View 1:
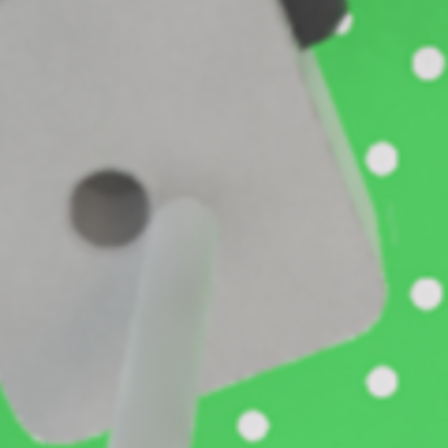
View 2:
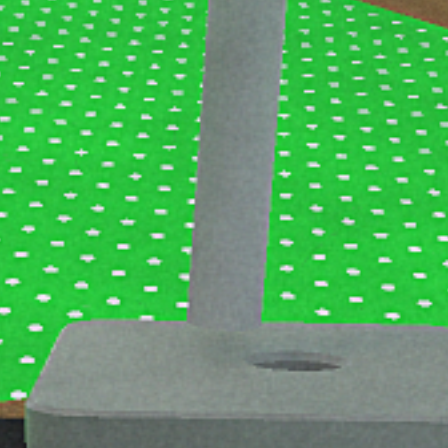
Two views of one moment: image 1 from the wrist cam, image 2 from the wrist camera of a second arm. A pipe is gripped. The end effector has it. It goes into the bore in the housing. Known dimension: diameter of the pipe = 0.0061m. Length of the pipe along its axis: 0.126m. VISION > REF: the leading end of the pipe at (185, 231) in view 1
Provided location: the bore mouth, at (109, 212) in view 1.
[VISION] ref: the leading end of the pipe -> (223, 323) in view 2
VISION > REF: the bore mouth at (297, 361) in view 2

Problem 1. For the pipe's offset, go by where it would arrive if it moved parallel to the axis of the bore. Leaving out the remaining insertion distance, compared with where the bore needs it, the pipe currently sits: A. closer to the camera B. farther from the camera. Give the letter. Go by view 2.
B
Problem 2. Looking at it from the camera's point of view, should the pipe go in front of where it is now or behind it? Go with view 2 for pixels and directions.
front
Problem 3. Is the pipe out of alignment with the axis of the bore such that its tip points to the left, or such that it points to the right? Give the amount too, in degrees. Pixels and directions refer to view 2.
3 degrees left
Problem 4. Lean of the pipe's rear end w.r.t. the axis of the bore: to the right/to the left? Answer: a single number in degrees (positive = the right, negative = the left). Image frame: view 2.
3
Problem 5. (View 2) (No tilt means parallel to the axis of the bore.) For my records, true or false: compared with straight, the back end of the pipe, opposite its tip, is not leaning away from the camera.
True
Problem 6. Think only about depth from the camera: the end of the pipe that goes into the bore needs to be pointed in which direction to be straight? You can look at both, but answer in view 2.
Toward the camera
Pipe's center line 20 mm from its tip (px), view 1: (169, 327)
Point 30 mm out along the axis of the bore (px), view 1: (100, 365)
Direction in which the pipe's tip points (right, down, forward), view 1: [0.11, -0.59, 0.80]
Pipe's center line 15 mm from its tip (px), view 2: (237, 138)
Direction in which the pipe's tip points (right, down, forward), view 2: [-0.08, 0.96, 0.27]
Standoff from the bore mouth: 2.5 mm
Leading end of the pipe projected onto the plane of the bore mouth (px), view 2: (223, 352)
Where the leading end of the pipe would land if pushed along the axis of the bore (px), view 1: (185, 220)
